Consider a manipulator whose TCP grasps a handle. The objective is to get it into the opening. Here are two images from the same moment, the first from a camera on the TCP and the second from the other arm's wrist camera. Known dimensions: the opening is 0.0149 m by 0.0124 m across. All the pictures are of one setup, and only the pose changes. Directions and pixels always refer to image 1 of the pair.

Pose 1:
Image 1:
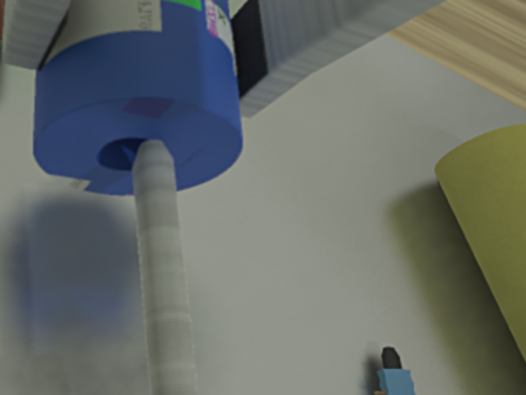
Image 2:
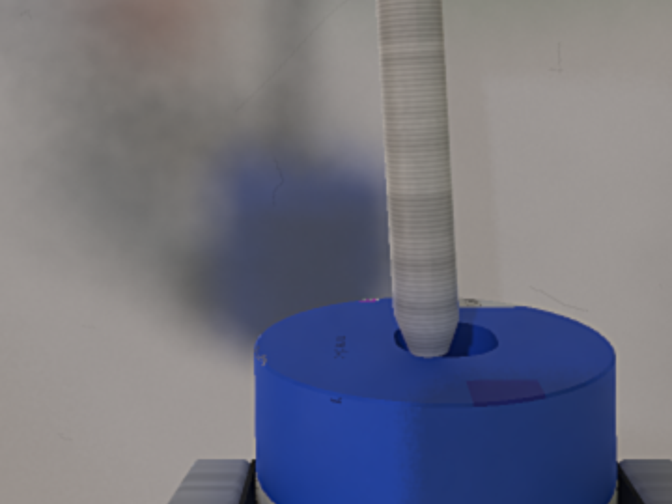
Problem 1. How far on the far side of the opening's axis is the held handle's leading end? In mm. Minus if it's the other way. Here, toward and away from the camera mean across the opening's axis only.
-3.6
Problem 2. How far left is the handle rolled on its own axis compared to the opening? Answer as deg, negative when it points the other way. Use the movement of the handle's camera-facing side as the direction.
+6.2
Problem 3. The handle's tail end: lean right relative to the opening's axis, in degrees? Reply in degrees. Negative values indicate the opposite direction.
+2.5
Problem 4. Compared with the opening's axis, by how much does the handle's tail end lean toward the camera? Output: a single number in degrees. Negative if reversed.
-1.0
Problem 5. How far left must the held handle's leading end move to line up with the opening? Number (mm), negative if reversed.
+4.5
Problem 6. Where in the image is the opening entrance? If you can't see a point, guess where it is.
[128, 154]

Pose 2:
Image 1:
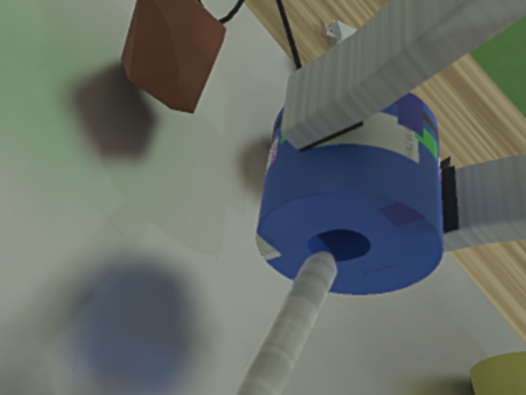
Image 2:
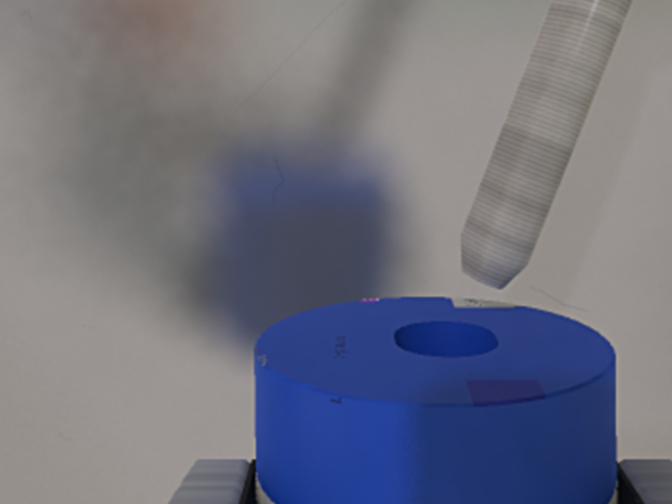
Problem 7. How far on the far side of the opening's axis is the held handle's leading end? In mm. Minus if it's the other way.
-3.3
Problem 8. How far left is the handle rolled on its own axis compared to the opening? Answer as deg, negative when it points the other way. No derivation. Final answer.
+31.7
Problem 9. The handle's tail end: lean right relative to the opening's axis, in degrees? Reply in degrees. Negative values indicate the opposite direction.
-12.9
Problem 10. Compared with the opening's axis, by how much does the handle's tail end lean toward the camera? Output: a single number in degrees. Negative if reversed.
+17.6
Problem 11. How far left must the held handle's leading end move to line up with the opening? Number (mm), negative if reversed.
-3.1
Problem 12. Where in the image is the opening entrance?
[338, 245]

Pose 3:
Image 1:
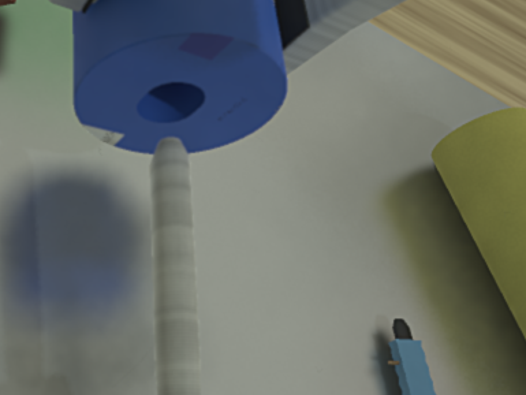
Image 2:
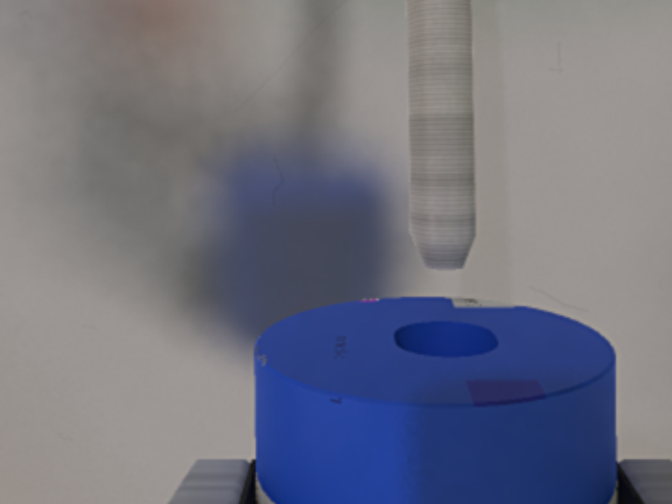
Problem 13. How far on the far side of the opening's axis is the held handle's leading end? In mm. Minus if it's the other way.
+1.4
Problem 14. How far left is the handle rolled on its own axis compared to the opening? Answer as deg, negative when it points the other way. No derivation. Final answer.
+17.1
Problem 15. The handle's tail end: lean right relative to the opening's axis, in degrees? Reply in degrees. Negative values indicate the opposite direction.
-2.0
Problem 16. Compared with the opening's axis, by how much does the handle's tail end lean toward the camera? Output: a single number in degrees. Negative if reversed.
-3.3
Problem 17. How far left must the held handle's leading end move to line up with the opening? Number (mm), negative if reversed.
-1.0
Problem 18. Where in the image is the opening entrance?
[170, 103]
